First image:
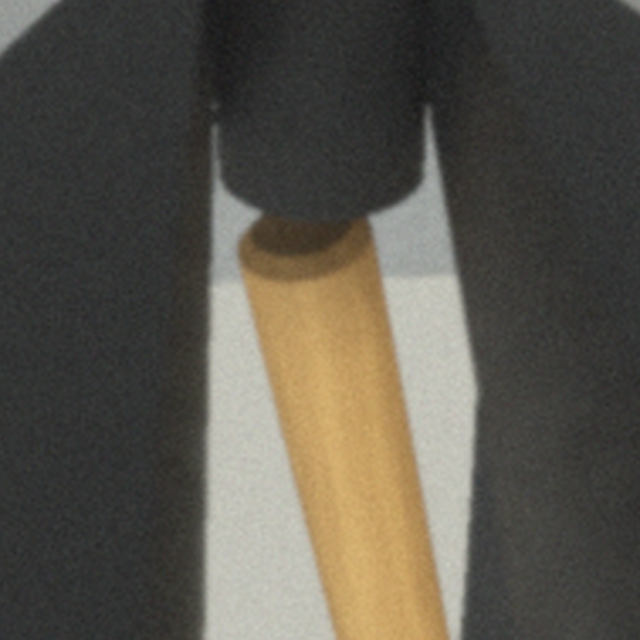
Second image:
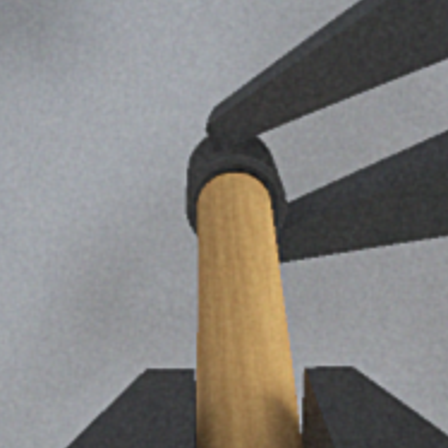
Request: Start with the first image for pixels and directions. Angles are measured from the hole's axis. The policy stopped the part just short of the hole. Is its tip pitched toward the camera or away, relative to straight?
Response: Its tip is pitched toward the camera.

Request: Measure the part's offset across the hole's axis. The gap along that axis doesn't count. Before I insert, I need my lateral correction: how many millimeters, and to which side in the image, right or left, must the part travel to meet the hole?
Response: 2 mm, right

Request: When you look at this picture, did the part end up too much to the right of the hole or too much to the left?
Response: left

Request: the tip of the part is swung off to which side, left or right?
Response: left

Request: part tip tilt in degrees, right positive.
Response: -10

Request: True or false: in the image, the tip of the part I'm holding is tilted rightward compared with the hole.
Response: False
